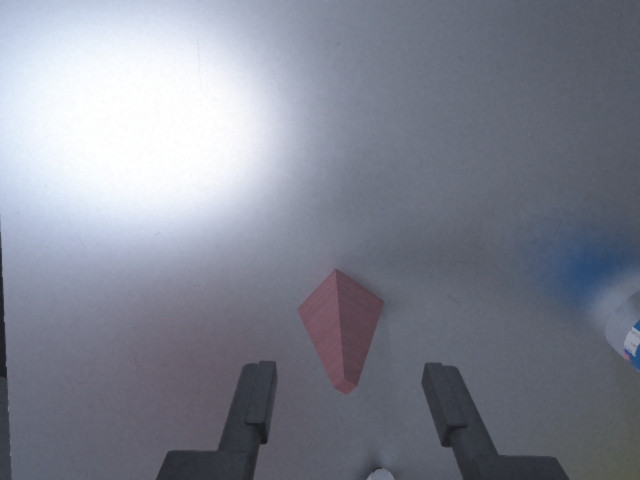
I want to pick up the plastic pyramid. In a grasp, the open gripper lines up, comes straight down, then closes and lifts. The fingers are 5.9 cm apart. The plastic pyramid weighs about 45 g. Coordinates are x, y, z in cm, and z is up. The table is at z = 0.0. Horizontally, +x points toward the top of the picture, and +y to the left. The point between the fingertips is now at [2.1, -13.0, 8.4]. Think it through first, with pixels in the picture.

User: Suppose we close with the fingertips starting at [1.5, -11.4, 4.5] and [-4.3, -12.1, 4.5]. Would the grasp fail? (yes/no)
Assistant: Open fingertips: [315, 318] and [327, 394]
Their height above the table: 4.5 cm
Way in: clear.
The fingers overlap it by 1.5 cm from their tips.
They meet a corner or a slope.
That's too steep for friction to hold.
Answer: yes
